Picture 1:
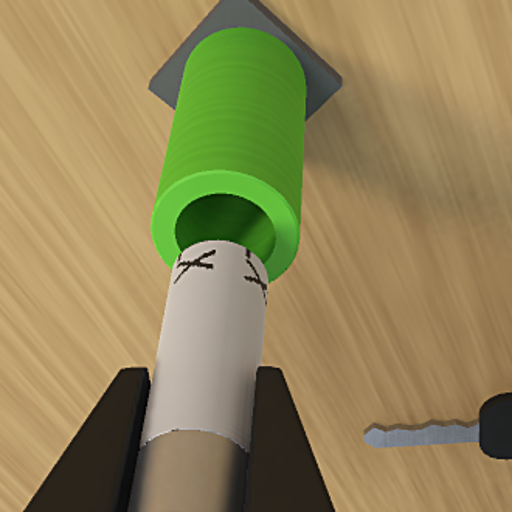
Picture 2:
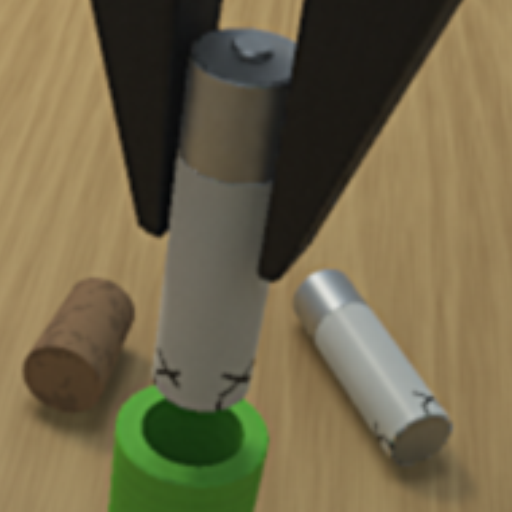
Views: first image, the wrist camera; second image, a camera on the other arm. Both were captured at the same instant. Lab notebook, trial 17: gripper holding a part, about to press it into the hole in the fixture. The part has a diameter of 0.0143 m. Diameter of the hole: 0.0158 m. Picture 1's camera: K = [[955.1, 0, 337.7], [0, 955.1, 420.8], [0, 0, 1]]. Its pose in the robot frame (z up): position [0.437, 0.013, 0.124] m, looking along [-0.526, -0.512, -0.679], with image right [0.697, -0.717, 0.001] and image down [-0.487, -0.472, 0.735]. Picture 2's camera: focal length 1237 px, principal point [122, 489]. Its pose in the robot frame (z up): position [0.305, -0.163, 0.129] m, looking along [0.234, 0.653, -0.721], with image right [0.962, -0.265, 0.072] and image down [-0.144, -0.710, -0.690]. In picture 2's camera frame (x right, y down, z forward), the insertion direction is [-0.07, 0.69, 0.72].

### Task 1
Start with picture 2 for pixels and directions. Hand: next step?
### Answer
It's lined up and straight, so push it straight in.

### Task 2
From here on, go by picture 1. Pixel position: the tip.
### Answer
[220, 277]

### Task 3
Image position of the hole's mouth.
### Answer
[225, 236]

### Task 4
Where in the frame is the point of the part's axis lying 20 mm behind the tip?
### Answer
[208, 371]

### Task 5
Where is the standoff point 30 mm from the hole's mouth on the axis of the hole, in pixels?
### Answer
[207, 370]

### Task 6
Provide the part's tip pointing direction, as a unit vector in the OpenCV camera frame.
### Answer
[0.00, -0.73, 0.68]

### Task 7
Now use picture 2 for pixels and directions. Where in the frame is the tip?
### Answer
[200, 379]

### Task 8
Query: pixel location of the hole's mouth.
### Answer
[192, 429]

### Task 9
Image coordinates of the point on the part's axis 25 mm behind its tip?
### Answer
[223, 235]

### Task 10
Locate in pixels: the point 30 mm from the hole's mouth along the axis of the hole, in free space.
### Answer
[218, 267]

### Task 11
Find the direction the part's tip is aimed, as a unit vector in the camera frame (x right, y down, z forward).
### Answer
[-0.07, 0.69, 0.72]

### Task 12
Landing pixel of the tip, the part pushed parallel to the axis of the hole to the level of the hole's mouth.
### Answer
[192, 430]

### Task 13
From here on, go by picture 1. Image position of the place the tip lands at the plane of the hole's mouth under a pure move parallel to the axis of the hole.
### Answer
[225, 236]
